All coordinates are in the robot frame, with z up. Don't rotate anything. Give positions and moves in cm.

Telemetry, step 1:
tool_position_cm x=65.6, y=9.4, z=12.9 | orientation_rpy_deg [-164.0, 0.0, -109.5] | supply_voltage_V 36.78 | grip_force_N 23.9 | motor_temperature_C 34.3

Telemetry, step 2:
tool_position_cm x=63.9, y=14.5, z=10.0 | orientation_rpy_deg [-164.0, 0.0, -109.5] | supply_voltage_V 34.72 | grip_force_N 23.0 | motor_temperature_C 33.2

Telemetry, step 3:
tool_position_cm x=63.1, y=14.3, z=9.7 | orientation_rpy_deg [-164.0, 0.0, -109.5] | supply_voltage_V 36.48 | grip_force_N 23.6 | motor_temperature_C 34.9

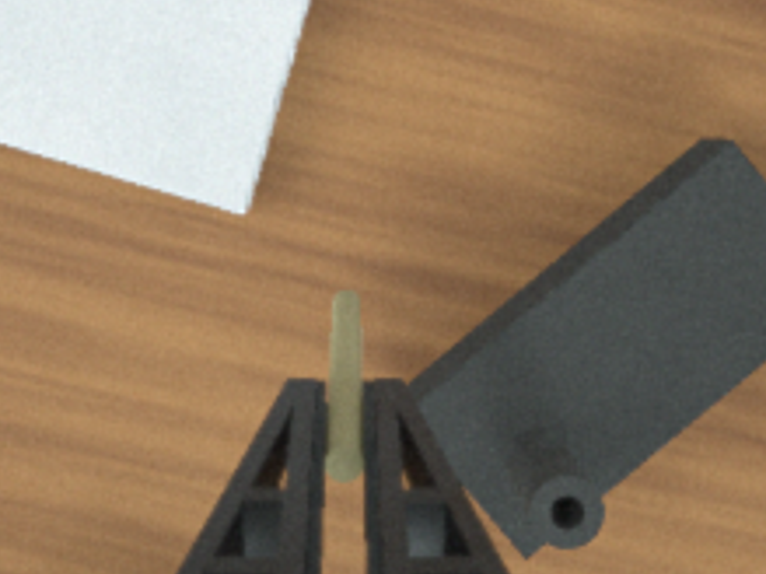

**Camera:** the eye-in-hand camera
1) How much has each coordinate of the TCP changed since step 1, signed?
x=-2.5, y=4.9, z=-3.2
